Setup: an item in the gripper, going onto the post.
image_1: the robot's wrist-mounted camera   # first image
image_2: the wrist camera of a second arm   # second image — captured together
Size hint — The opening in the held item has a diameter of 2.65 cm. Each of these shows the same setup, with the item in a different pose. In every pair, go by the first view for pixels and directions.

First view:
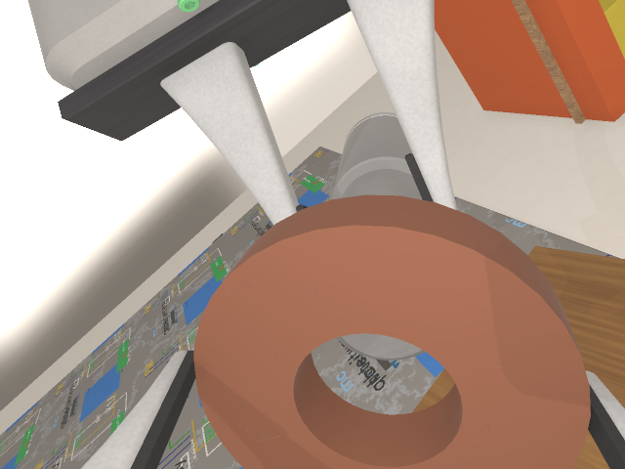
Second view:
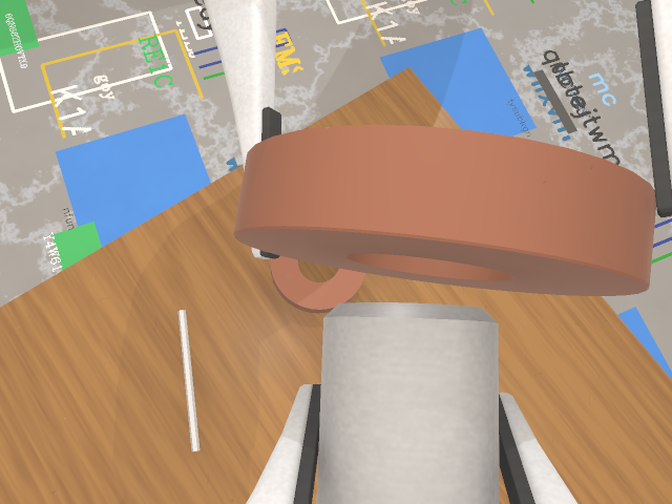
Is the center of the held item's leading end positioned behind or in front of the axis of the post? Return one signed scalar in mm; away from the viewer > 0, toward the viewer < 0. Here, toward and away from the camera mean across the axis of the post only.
+5.4
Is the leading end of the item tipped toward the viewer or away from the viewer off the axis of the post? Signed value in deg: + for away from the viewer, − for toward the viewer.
-1
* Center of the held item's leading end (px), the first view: (383, 356)
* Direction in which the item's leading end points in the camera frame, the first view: [0.23, -0.41, 0.88]

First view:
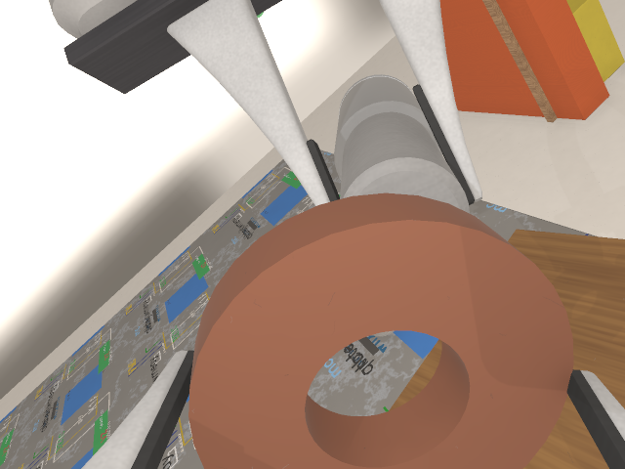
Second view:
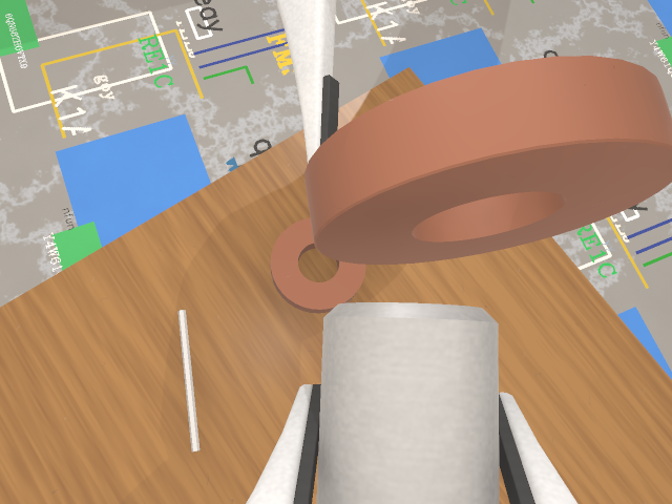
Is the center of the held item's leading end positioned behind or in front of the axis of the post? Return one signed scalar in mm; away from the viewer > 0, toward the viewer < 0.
+17.6
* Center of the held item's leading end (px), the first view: (370, 357)
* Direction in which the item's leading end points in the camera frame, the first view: [-0.14, -0.38, 0.92]

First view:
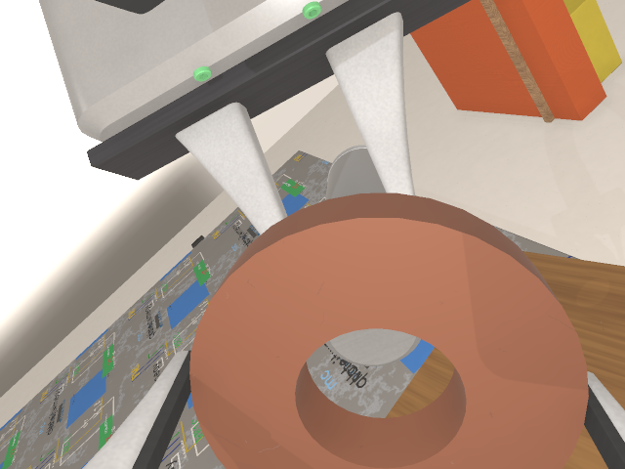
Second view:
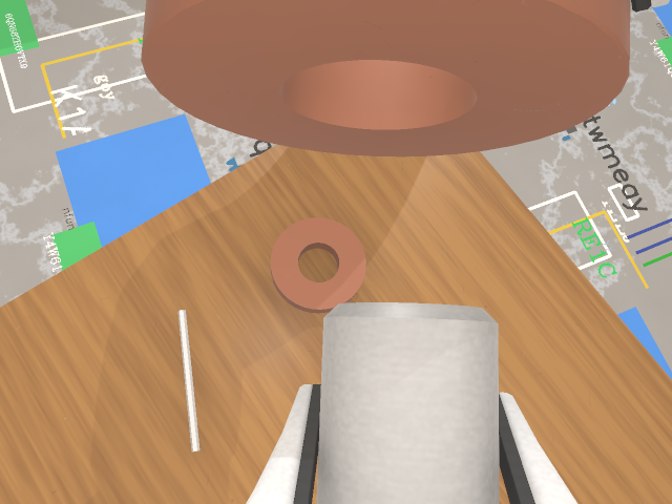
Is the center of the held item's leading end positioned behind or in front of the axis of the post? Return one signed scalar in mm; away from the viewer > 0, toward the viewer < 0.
-12.3
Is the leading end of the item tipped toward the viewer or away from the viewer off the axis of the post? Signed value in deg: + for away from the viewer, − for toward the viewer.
+3
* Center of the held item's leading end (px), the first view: (379, 357)
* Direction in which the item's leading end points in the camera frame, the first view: [0.13, -0.36, 0.93]

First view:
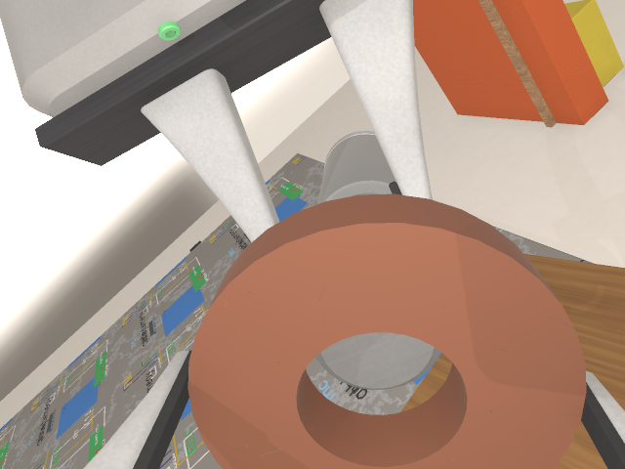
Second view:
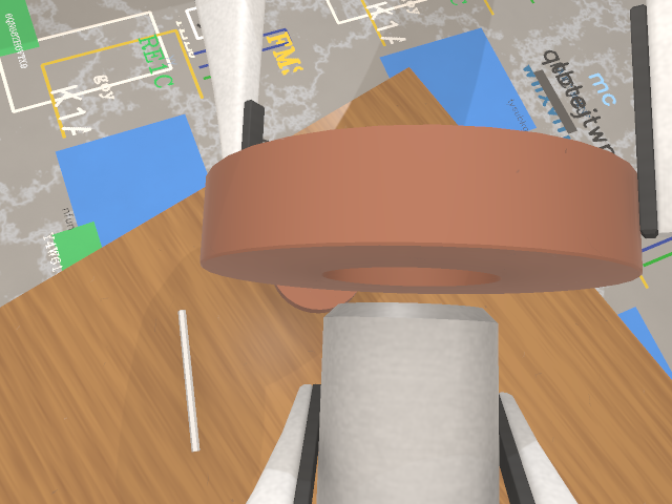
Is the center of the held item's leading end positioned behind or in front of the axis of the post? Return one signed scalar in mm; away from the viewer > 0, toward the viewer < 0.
0.0
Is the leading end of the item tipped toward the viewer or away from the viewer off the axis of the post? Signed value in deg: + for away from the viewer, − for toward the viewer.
0
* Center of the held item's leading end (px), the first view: (377, 356)
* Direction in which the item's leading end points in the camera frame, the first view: [0.07, -0.39, 0.92]

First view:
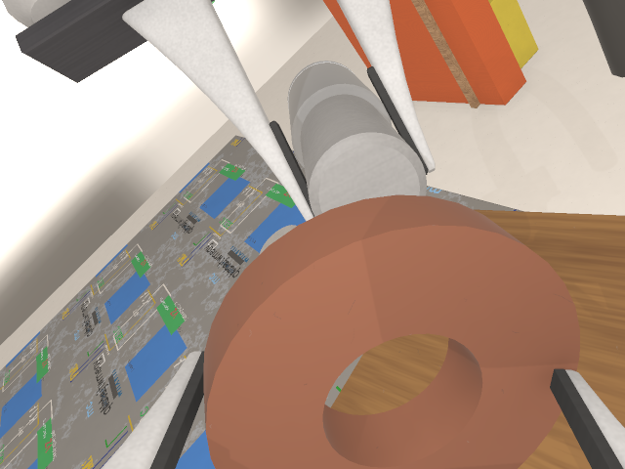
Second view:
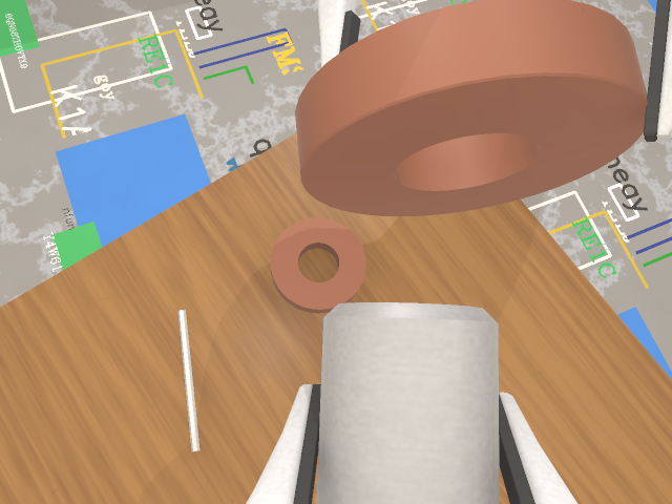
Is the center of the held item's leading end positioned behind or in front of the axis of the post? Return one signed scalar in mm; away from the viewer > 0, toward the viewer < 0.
+18.8
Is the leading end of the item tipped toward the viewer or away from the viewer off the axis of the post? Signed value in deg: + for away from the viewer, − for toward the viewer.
-4
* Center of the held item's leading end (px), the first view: (379, 356)
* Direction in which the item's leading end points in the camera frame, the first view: [-0.22, -0.41, 0.89]

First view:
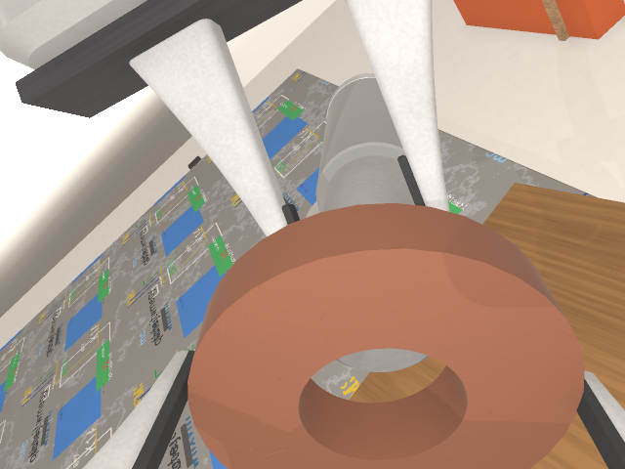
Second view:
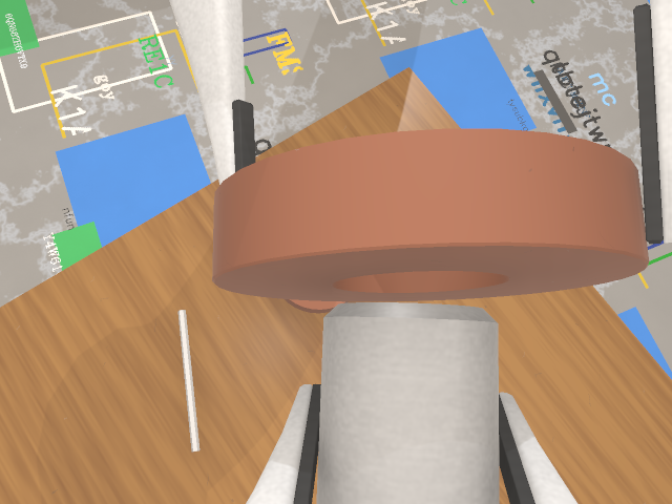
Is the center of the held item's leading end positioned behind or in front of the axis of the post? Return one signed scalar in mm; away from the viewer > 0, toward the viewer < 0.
+1.8
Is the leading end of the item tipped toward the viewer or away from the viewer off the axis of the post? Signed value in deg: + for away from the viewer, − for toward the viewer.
0
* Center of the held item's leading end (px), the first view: (375, 353)
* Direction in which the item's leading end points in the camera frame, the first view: [0.01, -0.54, 0.84]
